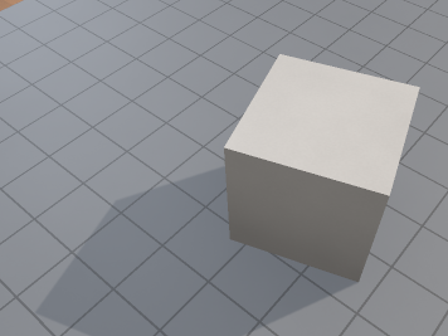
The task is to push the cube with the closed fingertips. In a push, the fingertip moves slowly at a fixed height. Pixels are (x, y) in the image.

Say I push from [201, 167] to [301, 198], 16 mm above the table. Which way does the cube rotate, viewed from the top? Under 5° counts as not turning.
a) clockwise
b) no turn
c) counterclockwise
c
